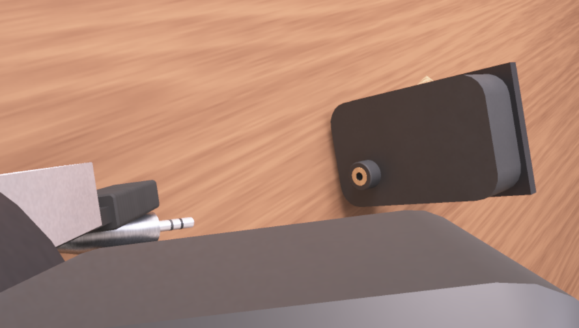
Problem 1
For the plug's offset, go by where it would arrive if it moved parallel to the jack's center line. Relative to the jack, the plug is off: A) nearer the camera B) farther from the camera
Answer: B
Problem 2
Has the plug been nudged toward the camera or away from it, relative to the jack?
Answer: Away from it
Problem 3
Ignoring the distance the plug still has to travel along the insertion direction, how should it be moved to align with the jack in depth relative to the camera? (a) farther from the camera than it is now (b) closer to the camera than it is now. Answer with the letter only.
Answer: b
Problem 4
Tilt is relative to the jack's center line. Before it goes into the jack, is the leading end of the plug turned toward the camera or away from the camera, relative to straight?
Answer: toward
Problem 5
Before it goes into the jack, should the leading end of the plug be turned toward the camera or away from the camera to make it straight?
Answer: away
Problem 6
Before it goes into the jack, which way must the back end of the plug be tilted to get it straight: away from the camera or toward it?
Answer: The back end must be tilted 3° toward the camera.
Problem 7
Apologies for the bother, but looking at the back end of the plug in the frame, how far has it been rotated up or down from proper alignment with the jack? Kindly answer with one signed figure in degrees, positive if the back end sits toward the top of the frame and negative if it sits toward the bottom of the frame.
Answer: +6°
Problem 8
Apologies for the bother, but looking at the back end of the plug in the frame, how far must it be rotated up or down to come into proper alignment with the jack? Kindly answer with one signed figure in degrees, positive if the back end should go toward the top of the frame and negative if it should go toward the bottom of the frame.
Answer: -6°
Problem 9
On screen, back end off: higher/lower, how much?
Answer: Higher, 6°
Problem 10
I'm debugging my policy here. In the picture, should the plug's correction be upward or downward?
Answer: Upward
